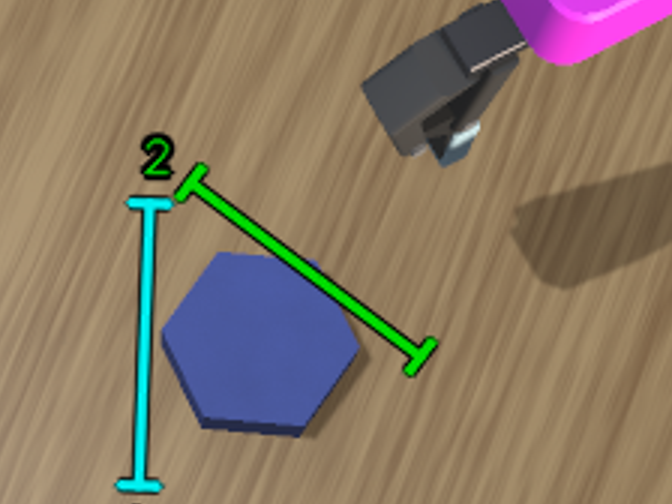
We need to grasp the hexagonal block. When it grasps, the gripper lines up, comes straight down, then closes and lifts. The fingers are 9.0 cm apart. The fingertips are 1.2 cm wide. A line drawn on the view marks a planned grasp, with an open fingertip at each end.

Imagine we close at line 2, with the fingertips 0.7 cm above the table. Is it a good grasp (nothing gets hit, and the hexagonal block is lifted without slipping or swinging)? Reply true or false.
false
